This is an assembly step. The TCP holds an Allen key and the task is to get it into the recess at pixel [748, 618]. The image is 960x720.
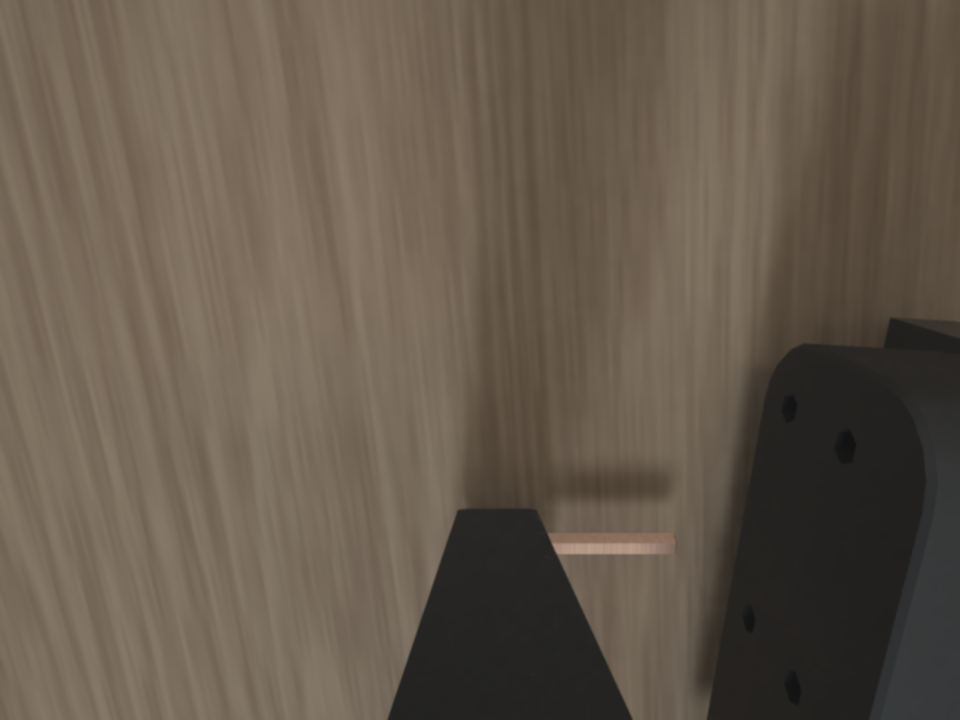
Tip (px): [673, 543]
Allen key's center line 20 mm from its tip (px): [563, 543]
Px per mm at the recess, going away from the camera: 2.6
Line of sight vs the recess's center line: 66.7°
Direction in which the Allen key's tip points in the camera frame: [1.00, 0.00, 0.00]
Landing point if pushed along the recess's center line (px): [729, 546]
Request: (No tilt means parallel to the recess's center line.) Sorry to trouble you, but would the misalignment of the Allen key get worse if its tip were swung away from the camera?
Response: No
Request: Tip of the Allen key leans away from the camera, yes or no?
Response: No
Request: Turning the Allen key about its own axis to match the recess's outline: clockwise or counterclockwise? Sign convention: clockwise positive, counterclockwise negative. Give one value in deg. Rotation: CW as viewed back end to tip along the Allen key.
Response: 0.6
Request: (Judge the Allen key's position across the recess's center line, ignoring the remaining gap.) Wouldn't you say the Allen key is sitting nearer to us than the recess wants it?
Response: No
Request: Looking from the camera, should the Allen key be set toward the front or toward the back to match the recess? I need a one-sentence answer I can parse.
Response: It should be set toward the front.
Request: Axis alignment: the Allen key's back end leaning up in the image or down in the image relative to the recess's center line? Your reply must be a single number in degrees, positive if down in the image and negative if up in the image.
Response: 2.9
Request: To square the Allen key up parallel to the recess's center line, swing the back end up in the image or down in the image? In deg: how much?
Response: Up, 2.9°
